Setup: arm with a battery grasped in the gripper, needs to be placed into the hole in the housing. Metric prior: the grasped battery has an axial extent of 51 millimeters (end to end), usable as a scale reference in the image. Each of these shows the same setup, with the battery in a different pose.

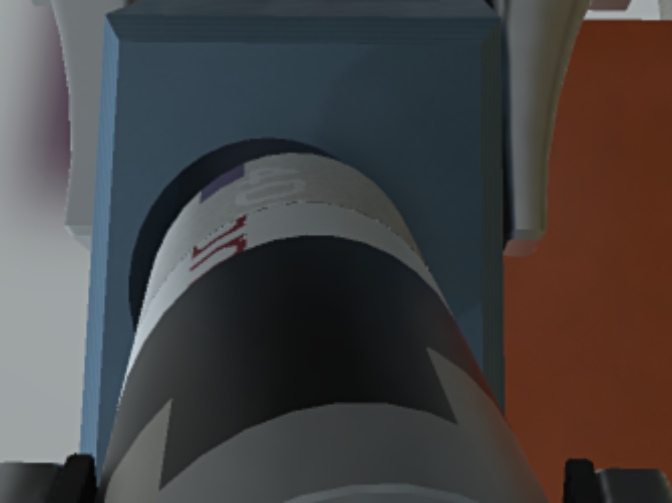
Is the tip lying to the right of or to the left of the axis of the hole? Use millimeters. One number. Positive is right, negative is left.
2.3

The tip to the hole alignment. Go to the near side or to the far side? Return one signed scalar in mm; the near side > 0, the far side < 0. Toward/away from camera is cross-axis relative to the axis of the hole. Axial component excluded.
-1.0

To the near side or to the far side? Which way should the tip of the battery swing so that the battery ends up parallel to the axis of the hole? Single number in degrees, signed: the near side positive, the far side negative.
3.1

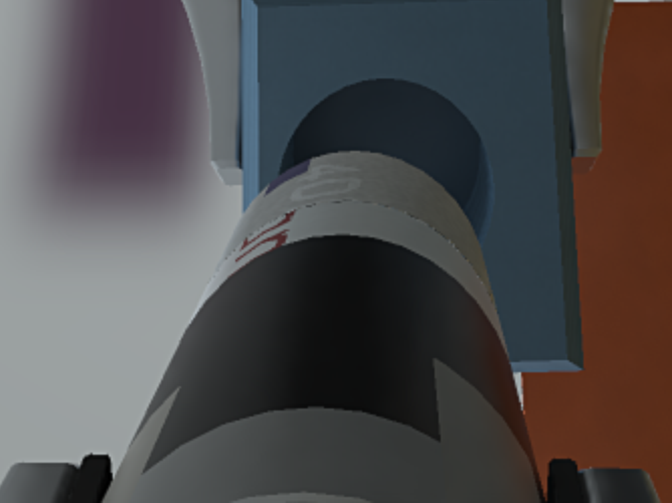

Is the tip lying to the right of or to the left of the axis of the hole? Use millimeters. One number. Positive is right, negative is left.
-2.8

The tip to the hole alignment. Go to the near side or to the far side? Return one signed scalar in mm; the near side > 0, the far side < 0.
1.4

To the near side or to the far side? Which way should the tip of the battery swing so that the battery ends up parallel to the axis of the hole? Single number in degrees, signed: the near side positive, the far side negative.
0.0

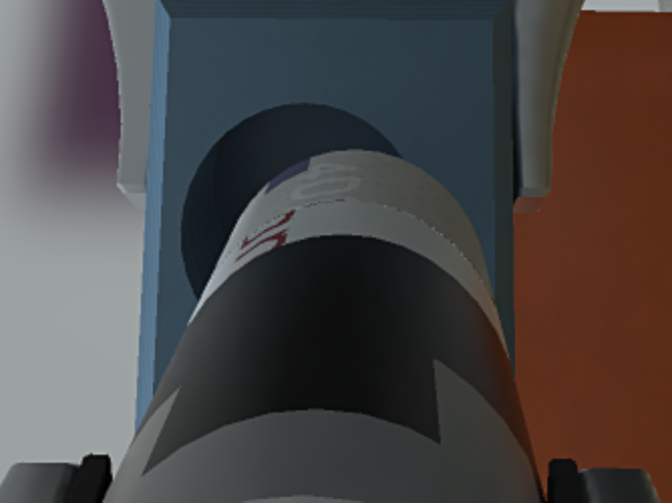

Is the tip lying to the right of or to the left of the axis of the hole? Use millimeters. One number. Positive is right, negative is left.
6.4

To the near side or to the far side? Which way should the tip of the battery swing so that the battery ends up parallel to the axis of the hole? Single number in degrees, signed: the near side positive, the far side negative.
0.0

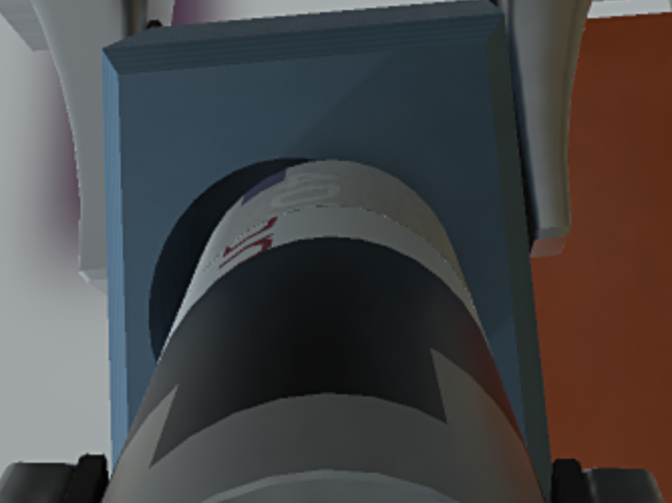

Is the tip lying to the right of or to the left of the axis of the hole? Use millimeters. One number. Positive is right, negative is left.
3.6

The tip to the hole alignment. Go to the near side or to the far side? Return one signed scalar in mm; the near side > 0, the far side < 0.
-1.7

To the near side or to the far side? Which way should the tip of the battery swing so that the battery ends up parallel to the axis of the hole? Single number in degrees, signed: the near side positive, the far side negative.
1.2

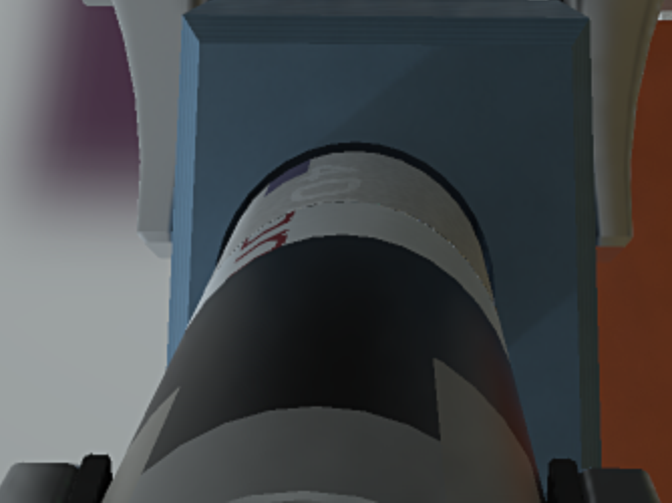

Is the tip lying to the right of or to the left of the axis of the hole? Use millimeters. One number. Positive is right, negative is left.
0.0

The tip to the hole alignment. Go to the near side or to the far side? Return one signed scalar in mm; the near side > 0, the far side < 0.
0.0

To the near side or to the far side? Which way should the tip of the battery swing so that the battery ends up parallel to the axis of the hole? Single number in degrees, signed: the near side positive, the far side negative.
0.0

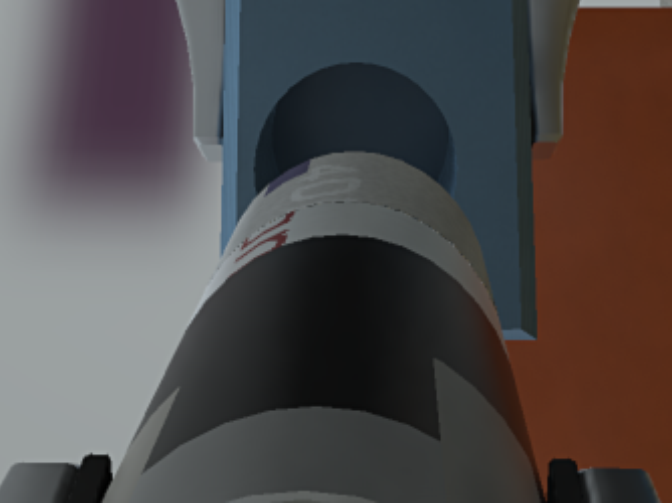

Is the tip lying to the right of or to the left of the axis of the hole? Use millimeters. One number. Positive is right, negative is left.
1.5

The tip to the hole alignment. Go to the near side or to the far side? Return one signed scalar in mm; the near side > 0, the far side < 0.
1.9

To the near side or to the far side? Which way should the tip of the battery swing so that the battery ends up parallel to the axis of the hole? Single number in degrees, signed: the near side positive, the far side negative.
0.0

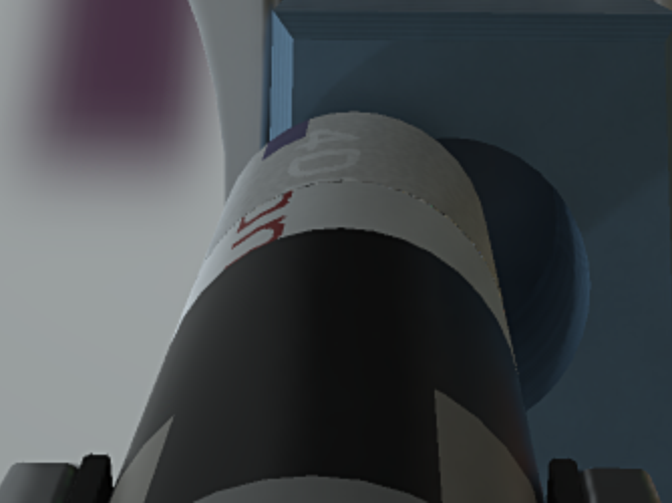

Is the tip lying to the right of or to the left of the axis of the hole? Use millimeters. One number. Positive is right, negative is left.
-9.4

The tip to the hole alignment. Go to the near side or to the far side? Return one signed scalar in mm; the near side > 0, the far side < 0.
-4.4

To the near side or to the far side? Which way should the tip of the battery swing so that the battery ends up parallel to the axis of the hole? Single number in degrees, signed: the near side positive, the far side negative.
-6.4

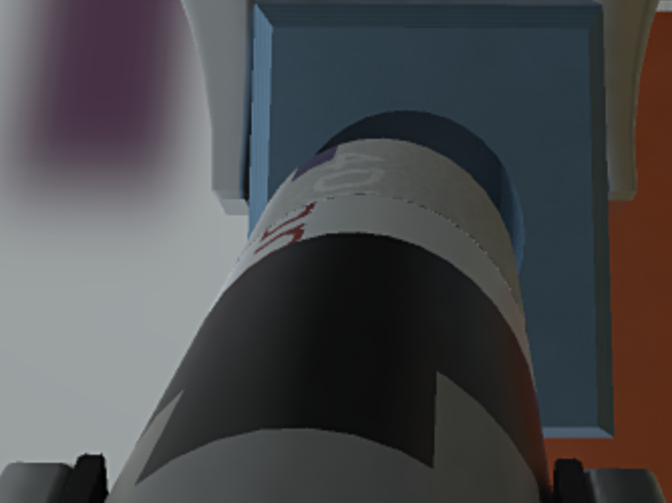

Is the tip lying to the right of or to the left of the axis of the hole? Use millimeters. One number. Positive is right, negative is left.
-2.7

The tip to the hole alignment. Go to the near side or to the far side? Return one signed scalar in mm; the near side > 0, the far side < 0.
-2.2

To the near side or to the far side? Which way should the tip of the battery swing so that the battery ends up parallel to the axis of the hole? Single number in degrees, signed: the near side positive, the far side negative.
-2.0
